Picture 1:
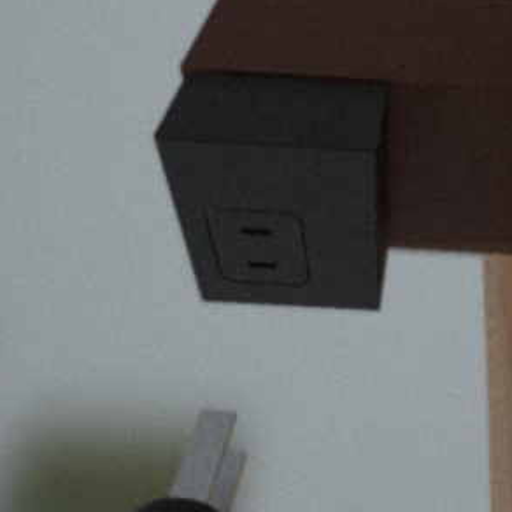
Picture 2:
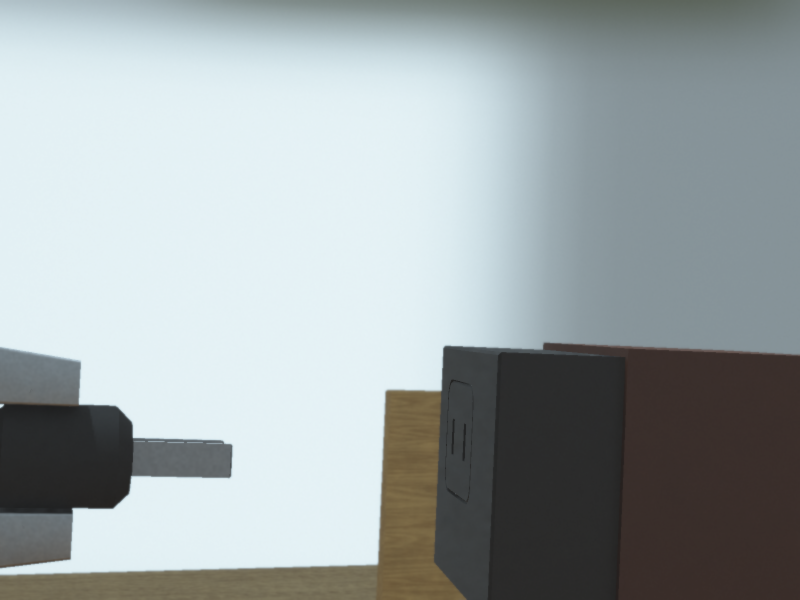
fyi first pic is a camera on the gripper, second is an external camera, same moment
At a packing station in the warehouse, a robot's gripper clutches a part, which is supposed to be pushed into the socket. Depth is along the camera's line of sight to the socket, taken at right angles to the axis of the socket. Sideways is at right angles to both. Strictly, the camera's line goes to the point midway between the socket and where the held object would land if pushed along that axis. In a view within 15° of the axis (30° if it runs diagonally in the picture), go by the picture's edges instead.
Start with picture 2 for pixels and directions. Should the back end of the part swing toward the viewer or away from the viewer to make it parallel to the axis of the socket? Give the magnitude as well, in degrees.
Away, 7°
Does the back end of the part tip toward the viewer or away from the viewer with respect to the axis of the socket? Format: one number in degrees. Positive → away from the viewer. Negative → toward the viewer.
-7
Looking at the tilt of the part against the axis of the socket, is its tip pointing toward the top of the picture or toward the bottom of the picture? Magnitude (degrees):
0°
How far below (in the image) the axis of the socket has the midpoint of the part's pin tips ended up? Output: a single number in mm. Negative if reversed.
5.0
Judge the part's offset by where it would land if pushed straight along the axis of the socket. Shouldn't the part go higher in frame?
Yes
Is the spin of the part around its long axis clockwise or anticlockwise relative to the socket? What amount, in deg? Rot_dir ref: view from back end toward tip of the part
Anticlockwise, 2°
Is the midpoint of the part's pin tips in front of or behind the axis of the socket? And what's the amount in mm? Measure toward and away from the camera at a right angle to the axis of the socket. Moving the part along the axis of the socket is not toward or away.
In front, 2.2 mm
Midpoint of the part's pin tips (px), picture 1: (224, 431)
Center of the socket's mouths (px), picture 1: (259, 249)
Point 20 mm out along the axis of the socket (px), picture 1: (236, 322)
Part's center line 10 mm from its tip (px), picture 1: (207, 485)
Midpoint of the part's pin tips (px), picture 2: (227, 458)
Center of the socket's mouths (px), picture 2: (458, 439)
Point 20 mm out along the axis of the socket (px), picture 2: (356, 436)
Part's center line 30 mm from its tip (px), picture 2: (64, 454)
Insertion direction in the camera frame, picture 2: [0.99, 0.05, 0.13]
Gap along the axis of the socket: 44.6 mm
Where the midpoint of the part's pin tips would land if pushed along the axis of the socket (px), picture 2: (459, 465)
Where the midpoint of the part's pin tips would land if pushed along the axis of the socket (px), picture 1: (278, 243)
